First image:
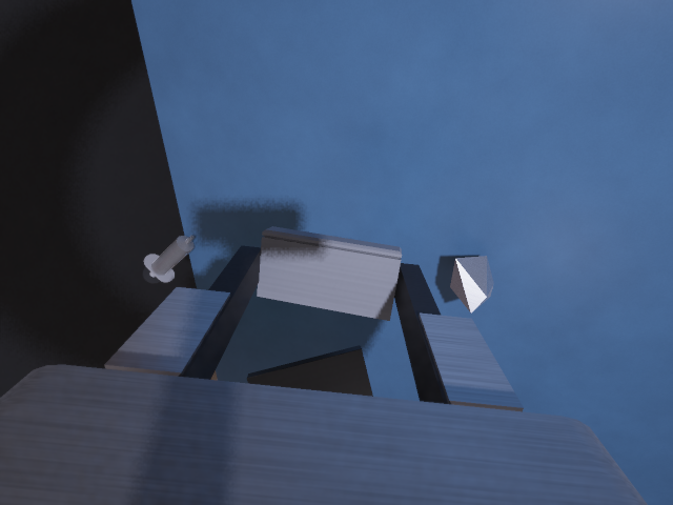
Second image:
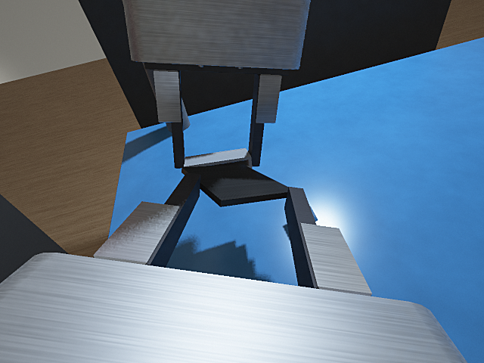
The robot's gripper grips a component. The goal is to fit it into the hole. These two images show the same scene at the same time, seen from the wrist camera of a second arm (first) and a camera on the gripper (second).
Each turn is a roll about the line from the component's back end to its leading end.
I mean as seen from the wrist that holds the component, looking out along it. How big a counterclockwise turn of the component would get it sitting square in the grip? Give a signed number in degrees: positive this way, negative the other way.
-2

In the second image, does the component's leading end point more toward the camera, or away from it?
away

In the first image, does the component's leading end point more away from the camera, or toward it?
toward

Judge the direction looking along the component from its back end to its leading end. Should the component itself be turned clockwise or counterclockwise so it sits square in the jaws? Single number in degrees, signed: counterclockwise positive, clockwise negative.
-2
